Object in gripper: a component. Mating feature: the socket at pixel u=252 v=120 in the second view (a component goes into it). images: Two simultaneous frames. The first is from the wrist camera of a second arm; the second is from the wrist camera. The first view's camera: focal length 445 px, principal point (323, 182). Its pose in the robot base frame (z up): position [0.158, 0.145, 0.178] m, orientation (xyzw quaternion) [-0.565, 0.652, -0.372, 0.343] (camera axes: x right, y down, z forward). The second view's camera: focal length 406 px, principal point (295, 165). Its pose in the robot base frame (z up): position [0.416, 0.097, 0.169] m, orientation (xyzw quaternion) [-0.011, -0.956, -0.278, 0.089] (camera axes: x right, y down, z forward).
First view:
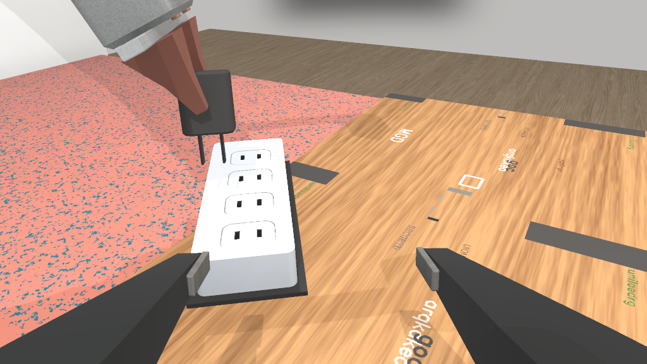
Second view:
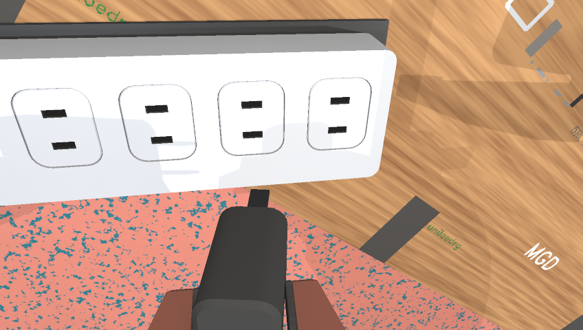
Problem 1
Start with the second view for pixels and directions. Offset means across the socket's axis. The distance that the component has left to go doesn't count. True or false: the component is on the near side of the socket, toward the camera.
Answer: False
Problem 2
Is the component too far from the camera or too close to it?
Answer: Too far from the camera, by 17.7 mm.
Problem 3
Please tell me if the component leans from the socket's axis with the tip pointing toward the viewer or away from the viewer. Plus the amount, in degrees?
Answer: 2.0° away
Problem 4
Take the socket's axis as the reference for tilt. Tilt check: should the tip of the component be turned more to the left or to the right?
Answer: left
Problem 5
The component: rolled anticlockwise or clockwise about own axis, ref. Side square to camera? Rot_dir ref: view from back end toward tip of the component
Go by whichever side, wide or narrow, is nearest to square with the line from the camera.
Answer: anticlockwise
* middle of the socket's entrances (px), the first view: (249, 203)
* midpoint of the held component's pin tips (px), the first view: (214, 163)
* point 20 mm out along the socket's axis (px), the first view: (245, 175)
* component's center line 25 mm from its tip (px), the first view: (208, 122)
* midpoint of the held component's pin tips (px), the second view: (260, 205)
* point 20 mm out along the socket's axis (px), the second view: (257, 145)
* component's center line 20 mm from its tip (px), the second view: (254, 245)
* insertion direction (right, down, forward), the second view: [-0.18, -0.53, 0.83]
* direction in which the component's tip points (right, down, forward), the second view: [0.03, -0.53, 0.85]
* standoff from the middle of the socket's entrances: 30.4 mm
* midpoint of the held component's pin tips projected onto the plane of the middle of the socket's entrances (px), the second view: (252, 160)
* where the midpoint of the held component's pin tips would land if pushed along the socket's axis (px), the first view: (221, 205)
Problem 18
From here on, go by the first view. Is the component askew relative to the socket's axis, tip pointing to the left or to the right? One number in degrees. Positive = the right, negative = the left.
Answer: -1.8
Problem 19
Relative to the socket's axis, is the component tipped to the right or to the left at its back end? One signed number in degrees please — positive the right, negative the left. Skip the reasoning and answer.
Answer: 1.8
